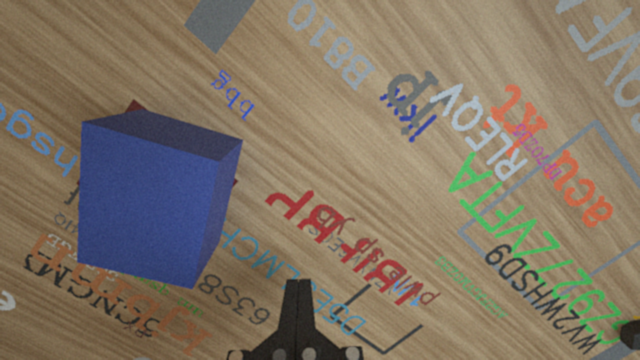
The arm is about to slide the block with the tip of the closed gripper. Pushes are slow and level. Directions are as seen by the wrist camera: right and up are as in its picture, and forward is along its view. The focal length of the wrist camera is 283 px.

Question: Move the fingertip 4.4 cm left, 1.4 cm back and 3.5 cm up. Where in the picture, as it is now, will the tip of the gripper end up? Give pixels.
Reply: (191, 222)

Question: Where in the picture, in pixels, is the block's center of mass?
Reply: (166, 196)

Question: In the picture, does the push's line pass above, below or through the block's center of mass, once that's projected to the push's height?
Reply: Through it

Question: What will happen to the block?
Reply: It slides along with almost no turn.

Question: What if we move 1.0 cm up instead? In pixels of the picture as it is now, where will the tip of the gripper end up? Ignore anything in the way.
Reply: (300, 271)

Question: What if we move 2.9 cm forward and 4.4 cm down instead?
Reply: (303, 349)
